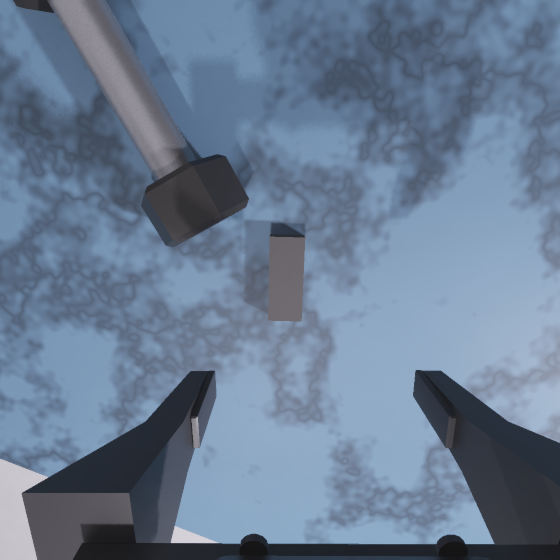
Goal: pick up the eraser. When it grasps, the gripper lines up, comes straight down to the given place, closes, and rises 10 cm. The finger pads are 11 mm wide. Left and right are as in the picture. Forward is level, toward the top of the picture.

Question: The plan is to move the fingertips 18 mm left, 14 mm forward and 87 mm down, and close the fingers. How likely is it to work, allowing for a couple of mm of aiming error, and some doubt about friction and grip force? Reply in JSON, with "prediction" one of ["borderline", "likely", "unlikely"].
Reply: {"prediction": "borderline"}

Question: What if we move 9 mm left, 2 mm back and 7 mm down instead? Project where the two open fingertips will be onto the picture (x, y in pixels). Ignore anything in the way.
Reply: [198, 376] and [385, 376]

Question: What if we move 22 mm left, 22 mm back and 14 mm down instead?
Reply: [175, 410] and [346, 410]
